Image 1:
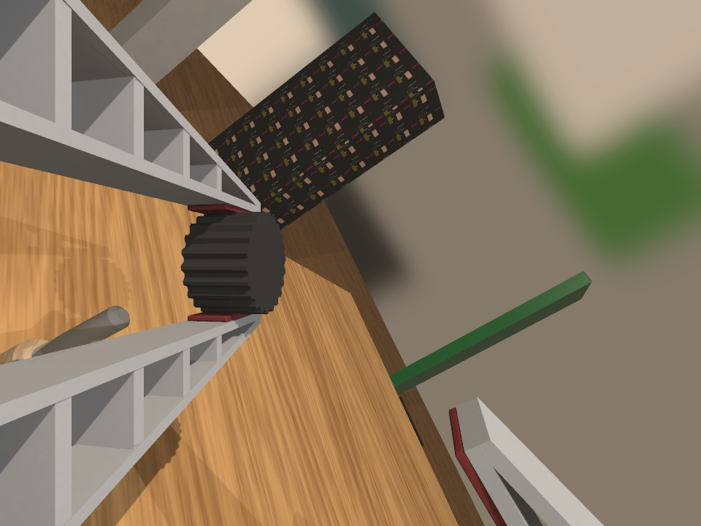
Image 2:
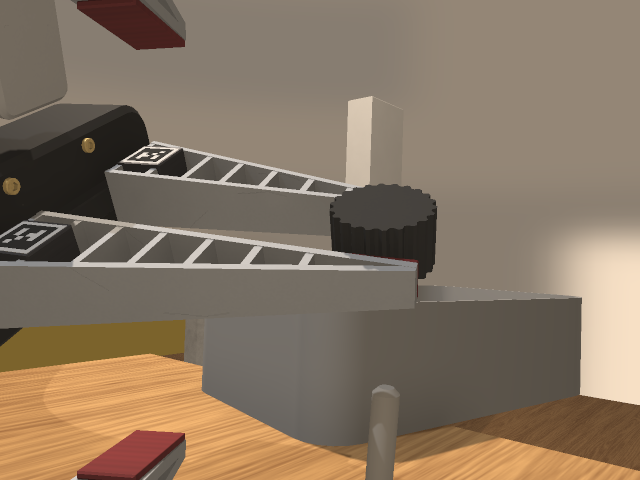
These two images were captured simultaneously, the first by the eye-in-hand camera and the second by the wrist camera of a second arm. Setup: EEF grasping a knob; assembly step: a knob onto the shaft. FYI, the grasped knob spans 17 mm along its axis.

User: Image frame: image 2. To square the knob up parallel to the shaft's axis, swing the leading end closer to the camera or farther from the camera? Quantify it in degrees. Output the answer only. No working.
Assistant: closer, 26 degrees
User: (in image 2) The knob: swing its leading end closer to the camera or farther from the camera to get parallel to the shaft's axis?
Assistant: closer
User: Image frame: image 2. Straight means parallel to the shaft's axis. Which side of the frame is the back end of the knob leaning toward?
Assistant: Left
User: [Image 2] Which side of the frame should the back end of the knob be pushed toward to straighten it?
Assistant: Right
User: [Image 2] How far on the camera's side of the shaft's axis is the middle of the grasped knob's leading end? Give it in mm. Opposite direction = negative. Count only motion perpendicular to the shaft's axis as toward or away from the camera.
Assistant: -0.6
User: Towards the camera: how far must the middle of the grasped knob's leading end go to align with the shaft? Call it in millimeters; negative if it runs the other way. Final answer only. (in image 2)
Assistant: 0.6
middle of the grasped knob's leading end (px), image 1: (211, 262)
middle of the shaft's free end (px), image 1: (123, 314)
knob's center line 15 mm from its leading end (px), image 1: (261, 262)
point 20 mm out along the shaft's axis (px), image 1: (176, 285)
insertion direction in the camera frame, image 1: [-0.88, 0.45, 0.15]
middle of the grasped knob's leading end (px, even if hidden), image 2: (383, 260)
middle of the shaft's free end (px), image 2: (386, 387)
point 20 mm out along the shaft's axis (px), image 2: (392, 316)
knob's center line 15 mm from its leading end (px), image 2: (382, 211)
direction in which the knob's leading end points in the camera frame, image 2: [0.07, 0.87, 0.49]
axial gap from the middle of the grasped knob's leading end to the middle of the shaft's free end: 35.1 mm
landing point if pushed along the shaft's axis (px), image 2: (373, 385)
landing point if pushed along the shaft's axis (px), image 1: (113, 316)
